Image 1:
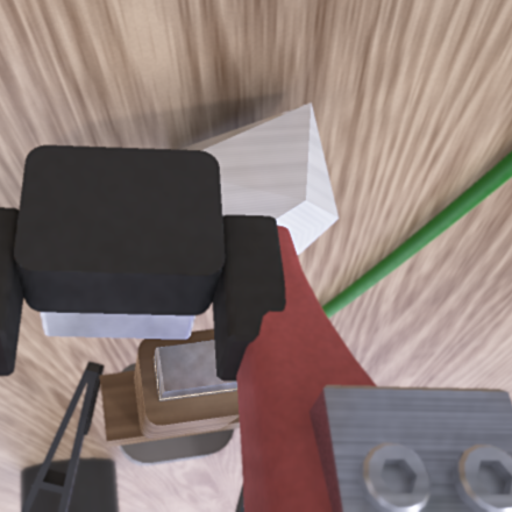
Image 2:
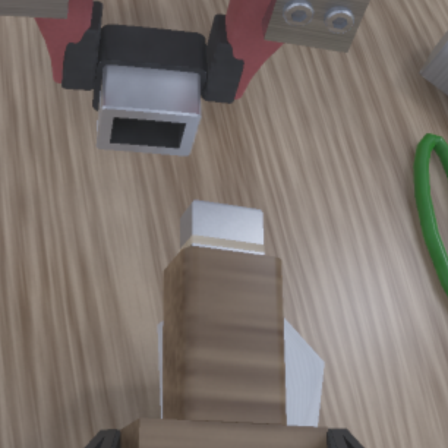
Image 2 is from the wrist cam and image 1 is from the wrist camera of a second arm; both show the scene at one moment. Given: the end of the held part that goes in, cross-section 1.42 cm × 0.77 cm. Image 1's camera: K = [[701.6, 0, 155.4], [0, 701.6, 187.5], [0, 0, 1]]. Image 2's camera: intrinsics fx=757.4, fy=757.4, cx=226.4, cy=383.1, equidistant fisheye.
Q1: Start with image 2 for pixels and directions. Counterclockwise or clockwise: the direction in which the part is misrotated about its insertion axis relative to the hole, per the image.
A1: clockwise

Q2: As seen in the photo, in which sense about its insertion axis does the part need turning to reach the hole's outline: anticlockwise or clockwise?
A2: anticlockwise

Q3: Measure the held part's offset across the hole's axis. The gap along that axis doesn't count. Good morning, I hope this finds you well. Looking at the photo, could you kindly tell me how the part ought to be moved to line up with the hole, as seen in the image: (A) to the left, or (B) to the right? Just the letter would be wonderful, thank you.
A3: A

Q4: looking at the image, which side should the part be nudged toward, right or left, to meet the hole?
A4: left

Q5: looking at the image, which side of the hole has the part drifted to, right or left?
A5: right

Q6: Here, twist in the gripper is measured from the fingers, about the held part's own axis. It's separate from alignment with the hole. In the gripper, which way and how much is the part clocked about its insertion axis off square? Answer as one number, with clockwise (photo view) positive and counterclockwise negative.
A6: 21°

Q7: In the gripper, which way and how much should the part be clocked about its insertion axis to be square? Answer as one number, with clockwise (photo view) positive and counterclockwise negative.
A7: -21°

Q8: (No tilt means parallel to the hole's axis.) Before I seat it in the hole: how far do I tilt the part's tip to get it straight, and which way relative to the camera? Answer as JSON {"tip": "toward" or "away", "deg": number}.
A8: {"tip": "away", "deg": 9}

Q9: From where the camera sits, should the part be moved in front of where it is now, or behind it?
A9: behind

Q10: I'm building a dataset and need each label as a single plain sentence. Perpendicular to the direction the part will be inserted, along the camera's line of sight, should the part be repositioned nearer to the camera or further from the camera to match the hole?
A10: It should be repositioned further from the camera.

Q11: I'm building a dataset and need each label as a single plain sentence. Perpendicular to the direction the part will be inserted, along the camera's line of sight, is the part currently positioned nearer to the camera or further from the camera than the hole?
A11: It is positioned nearer to the camera.
